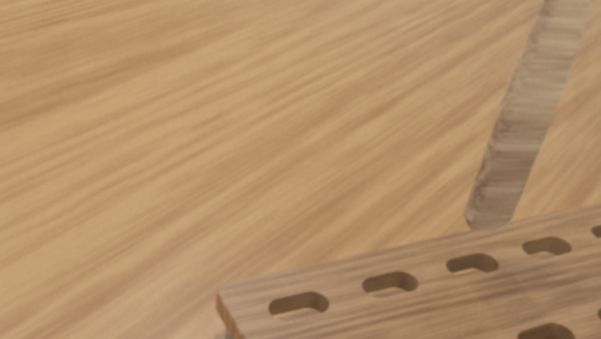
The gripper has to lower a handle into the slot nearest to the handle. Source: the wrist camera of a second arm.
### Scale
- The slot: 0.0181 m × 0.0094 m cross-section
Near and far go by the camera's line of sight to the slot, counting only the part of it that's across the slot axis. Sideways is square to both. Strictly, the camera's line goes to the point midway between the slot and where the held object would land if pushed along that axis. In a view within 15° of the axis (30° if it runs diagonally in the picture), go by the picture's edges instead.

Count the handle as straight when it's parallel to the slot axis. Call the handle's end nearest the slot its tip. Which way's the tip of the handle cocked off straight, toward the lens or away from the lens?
Toward

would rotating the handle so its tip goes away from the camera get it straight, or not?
yes

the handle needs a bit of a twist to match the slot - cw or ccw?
ccw

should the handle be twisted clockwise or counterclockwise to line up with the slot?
counterclockwise

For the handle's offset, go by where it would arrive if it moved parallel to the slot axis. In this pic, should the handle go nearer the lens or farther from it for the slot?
Nearer
